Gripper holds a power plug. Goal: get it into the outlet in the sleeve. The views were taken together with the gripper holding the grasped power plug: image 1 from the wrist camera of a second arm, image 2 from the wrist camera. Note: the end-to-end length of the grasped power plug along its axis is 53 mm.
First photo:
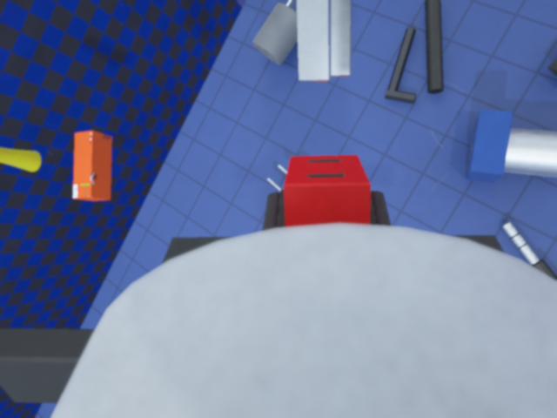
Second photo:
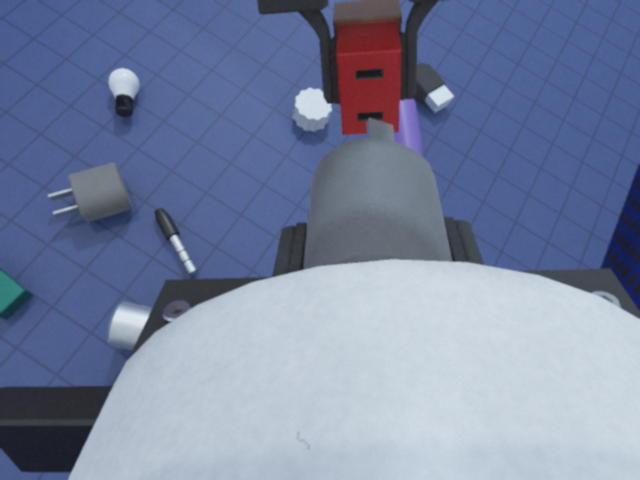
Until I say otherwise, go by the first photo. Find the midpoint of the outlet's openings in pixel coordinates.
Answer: (325, 167)

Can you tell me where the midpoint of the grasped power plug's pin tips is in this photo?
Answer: (326, 78)

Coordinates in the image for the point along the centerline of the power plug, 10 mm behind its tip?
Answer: (326, 27)

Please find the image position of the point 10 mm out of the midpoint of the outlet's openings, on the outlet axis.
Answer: (325, 121)

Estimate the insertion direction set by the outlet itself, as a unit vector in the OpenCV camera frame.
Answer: [0.04, 0.94, 0.35]

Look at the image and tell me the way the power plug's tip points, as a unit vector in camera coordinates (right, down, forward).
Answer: [0.05, 0.93, 0.36]

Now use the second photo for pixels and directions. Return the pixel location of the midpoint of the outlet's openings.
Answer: (369, 96)

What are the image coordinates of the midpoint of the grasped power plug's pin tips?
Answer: (369, 144)

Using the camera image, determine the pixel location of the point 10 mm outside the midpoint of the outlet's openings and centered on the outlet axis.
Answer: (370, 115)

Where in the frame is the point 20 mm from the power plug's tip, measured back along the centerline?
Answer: (372, 193)

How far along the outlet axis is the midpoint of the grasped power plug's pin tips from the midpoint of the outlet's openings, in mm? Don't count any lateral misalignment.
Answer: 18 mm

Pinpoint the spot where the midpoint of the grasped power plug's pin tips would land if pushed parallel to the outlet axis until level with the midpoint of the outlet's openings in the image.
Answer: (368, 107)

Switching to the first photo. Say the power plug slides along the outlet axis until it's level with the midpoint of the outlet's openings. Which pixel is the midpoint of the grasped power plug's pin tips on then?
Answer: (326, 163)

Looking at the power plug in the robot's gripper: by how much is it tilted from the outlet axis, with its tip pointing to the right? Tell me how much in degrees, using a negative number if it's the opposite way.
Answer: 0

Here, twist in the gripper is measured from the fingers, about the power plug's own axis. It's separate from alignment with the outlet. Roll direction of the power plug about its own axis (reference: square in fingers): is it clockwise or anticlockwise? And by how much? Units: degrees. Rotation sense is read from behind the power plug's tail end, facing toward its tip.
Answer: 23° clockwise

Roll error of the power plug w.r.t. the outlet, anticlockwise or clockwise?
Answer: Clockwise

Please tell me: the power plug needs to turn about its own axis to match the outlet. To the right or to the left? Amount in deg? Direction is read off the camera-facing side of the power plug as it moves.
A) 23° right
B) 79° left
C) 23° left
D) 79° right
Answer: A

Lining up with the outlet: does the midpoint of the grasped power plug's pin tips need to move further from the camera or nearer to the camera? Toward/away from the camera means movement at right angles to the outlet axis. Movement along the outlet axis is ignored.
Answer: Nearer

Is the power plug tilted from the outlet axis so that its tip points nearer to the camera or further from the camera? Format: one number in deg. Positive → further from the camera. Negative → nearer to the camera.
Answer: 1
